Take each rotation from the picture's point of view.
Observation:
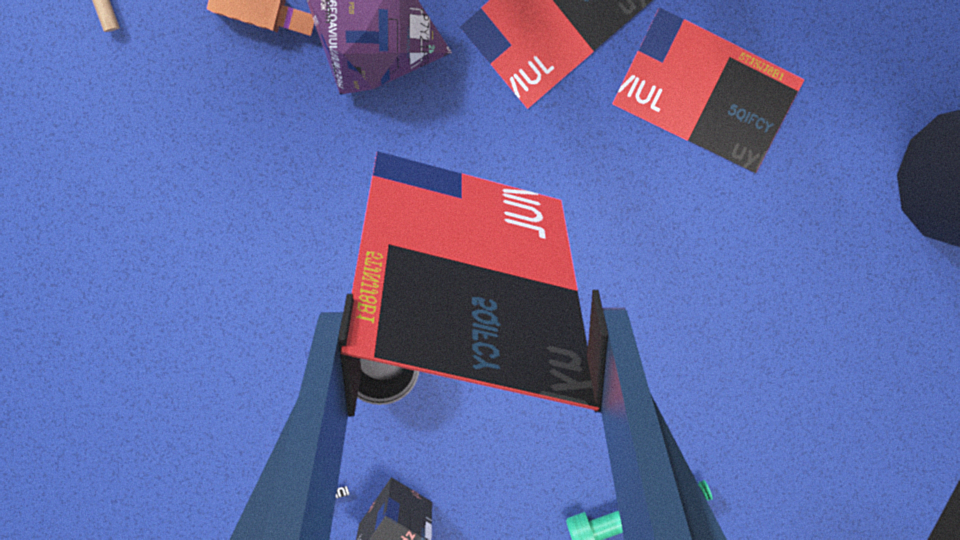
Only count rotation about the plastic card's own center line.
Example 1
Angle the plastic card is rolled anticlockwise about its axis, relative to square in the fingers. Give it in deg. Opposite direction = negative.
-17.7
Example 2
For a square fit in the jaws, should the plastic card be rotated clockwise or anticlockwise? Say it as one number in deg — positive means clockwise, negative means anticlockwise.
-17.7
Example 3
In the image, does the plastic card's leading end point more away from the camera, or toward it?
away
